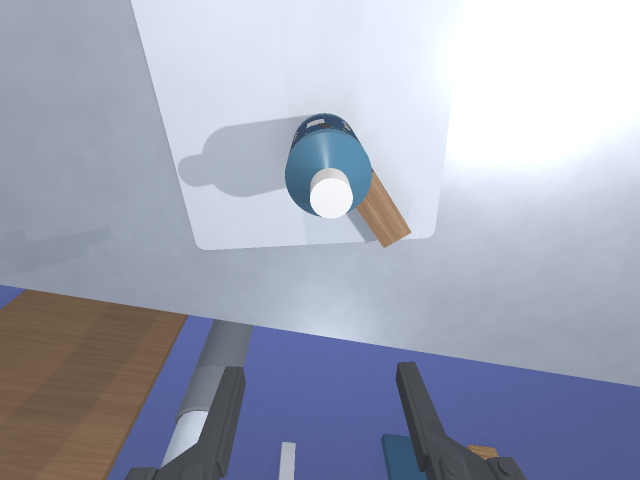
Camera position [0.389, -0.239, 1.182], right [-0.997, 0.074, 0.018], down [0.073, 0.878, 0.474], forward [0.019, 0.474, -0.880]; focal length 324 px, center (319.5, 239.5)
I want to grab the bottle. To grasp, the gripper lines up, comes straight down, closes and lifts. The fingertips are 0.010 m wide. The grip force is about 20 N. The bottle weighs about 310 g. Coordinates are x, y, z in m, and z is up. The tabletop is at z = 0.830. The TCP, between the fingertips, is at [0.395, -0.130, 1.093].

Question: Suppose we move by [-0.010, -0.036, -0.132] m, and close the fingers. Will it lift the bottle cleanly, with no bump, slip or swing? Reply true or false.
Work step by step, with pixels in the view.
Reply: Open fingertips: [283, 181] and [369, 180]
Their height above the table: 0.131 m
Way in: clear.
The fingers overlap it by 0.023 m from their tips.
Width at the pads: 0.027 m
Once gripped, the pads press on it head-on.
Weight: about 310 g
Center of mass: [326, 162], 0.005 m horizontally from the middle of where it's gripped
The pads can hold that.
Answer: true

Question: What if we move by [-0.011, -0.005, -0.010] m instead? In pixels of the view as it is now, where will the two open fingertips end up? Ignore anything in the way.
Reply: [272, 346] and [416, 342]

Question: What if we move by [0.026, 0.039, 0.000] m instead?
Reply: [204, 436] and [337, 433]

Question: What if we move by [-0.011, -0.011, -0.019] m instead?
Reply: [272, 319] and [412, 316]

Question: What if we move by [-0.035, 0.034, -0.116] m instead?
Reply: [326, 274] and [406, 272]

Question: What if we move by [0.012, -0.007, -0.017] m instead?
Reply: [222, 333] and [361, 330]

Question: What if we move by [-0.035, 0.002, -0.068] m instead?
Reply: [326, 276] and [430, 273]

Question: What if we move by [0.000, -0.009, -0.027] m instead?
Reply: [251, 312] and [384, 308]

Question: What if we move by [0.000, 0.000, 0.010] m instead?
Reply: [240, 397] and [402, 392]
